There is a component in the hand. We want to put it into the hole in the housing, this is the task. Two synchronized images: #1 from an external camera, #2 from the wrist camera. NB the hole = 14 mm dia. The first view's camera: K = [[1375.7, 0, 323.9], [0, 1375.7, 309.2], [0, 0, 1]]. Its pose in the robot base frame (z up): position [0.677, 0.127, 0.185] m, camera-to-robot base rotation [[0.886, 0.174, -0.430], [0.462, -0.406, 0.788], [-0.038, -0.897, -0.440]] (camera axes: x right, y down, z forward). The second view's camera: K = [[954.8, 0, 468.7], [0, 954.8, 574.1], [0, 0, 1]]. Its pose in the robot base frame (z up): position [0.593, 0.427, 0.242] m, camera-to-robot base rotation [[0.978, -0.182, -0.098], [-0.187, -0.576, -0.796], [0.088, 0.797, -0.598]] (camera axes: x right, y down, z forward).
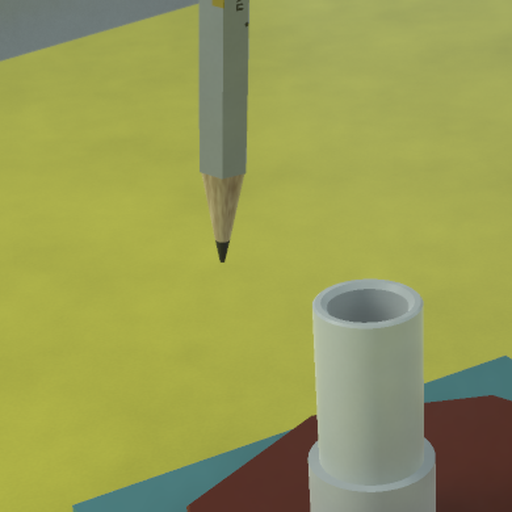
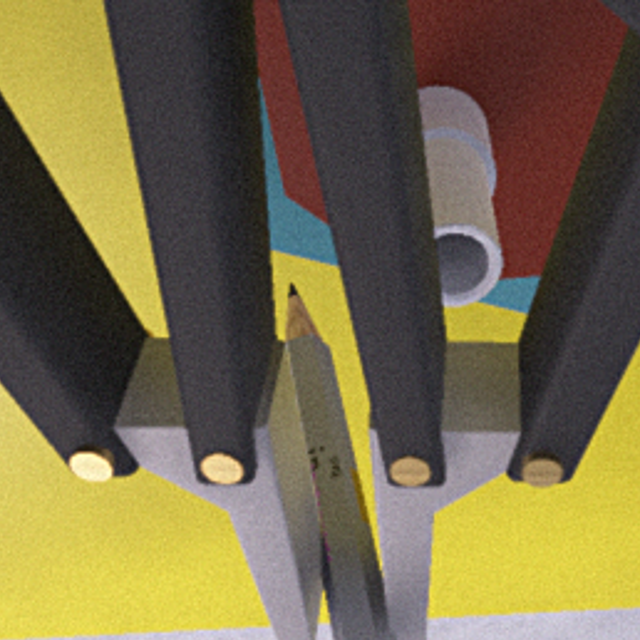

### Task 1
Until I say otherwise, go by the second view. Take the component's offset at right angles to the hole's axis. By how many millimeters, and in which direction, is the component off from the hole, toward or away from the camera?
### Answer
3.0 mm away from the camera

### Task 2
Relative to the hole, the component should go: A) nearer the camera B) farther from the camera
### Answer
A

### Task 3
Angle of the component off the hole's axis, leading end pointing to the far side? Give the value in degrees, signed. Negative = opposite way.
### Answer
-2

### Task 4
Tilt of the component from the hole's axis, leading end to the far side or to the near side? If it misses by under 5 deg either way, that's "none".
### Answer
none

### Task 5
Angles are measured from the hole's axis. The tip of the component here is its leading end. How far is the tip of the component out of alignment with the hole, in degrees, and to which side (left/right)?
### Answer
9 degrees, left
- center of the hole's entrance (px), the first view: x=367, y=301
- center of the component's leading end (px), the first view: x=222, y=261
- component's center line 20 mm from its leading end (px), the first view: x=223, y=163
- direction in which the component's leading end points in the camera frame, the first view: [-0.05, 0.83, 0.55]
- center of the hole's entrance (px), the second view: x=454, y=267
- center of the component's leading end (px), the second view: x=291, y=284
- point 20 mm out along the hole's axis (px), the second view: x=462, y=334
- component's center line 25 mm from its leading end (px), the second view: x=310, y=374
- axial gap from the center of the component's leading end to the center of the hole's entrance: 0.2 mm
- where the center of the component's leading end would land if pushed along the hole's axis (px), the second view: x=291, y=284
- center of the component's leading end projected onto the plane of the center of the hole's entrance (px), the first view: x=222, y=262

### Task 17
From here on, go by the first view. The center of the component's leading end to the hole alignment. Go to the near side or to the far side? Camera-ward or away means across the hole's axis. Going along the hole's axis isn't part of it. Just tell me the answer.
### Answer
near side

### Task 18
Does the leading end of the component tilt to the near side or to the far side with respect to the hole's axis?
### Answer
far side
